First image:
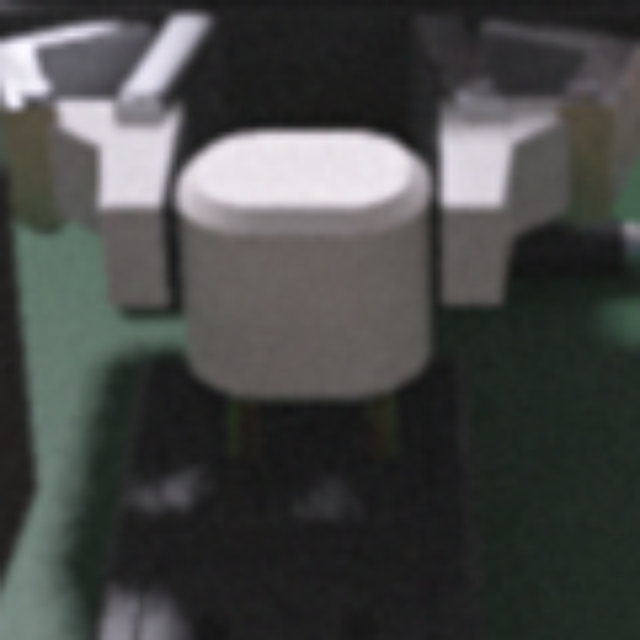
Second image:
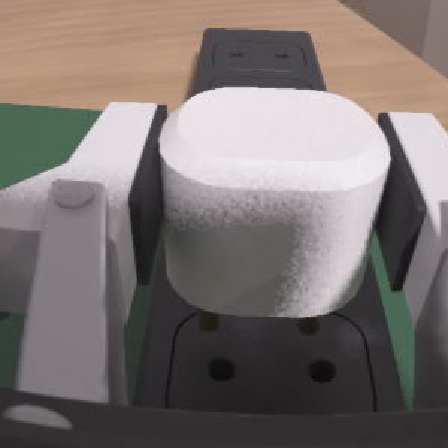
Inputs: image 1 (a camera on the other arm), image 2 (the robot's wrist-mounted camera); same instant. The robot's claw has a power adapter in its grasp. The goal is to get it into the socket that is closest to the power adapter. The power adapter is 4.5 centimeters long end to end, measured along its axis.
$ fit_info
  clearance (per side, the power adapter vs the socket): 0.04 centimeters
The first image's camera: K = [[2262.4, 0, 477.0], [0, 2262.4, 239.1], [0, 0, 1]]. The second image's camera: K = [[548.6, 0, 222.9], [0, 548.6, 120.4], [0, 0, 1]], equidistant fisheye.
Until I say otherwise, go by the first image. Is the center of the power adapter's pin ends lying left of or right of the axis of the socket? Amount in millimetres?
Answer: Right, 2.4 mm
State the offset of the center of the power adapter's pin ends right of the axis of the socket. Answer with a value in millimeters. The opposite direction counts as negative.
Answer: 2.4
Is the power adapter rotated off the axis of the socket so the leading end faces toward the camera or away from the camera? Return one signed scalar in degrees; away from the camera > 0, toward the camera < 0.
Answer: 0
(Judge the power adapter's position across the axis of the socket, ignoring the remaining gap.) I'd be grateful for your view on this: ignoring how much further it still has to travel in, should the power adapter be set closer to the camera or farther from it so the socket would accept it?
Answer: farther
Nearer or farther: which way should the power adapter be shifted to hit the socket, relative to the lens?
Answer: Farther
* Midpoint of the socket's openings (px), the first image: (296, 457)
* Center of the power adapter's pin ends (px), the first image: (313, 453)
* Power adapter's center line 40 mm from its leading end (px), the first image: (304, 202)
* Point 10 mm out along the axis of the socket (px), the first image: (293, 399)
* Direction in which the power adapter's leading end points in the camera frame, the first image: [-0.01, 0.87, 0.49]
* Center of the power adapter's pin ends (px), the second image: (258, 326)
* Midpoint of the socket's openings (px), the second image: (271, 370)
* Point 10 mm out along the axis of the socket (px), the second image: (276, 339)
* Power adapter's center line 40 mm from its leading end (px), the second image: (274, 150)
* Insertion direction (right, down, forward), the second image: [-0.02, 0.87, 0.49]
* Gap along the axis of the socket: 5.3 mm
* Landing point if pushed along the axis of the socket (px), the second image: (256, 343)
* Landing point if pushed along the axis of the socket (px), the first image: (314, 484)
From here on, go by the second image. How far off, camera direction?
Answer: 6.4 mm too far from the camera.
